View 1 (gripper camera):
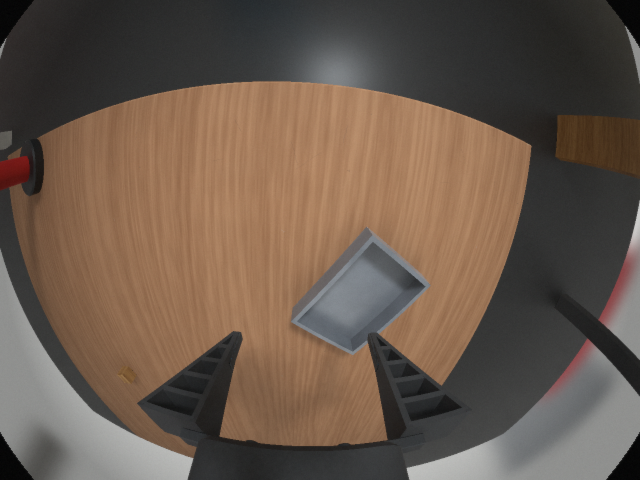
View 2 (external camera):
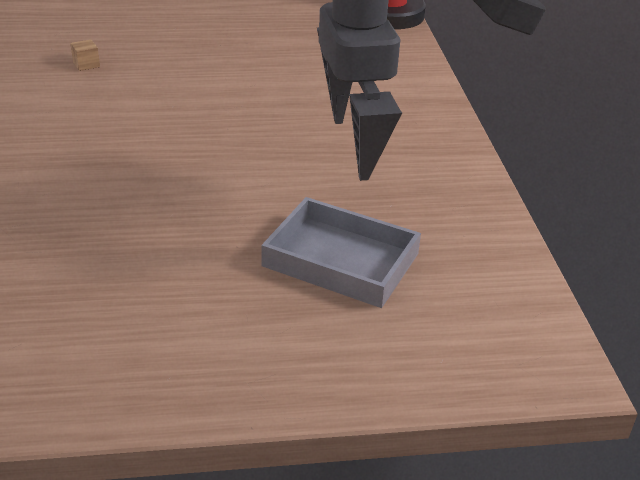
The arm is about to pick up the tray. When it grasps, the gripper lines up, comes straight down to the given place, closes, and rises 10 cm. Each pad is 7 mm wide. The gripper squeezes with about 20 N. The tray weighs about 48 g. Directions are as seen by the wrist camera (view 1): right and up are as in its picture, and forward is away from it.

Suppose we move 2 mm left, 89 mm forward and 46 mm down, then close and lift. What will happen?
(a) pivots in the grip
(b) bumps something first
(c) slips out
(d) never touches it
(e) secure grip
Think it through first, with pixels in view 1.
Open fingertips: (269, 341) and (347, 342)
Their height above the table: 10 mm
Way in: a finger hits the tray at (349, 349).
Answer: b

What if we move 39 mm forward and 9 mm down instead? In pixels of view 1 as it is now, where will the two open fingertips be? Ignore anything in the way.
(257, 327) and (358, 327)

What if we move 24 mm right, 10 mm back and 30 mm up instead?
(271, 298) and (410, 295)
